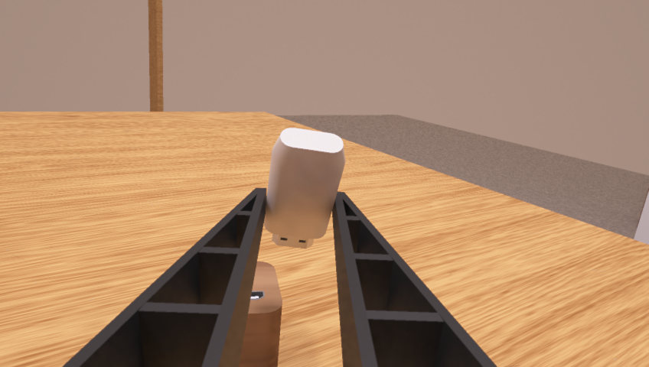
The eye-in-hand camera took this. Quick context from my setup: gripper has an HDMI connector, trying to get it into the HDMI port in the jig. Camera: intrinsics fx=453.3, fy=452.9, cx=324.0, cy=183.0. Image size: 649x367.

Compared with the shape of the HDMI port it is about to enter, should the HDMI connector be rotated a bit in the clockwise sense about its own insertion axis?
No
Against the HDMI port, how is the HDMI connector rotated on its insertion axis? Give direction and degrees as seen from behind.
Clockwise 10°
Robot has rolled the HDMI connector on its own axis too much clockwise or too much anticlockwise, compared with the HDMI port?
clockwise
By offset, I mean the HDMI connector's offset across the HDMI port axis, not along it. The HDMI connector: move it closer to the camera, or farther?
Farther
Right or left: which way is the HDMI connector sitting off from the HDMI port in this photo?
right
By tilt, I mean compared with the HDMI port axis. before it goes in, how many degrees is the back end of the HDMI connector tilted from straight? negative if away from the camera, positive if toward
+30°
